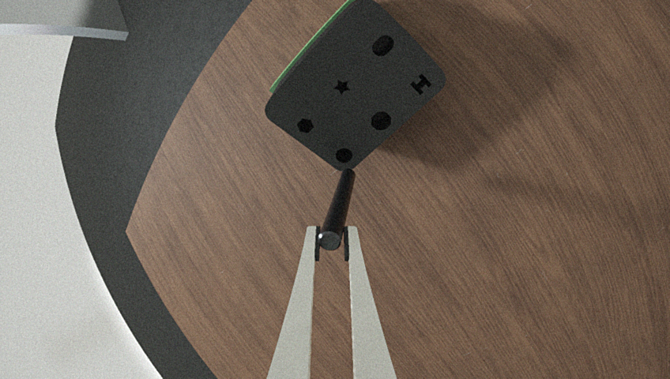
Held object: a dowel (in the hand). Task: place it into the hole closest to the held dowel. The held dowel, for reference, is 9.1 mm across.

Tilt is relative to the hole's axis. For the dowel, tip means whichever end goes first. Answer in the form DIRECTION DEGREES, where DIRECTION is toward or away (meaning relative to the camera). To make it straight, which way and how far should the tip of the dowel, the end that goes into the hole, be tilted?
toward 15.3
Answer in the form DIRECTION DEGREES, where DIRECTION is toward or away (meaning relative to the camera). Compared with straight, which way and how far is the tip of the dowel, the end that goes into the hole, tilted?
away 15.3
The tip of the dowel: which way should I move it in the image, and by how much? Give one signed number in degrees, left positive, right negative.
7.1°
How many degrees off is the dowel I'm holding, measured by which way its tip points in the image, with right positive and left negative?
7.1°
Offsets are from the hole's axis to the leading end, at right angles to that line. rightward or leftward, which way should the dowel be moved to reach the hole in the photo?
leftward
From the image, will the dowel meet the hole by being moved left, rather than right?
Yes
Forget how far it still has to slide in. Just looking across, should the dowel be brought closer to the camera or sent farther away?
closer
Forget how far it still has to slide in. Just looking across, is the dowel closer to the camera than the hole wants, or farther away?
farther away
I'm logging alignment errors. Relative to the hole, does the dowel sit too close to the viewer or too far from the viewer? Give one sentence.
It sits too far from the viewer.
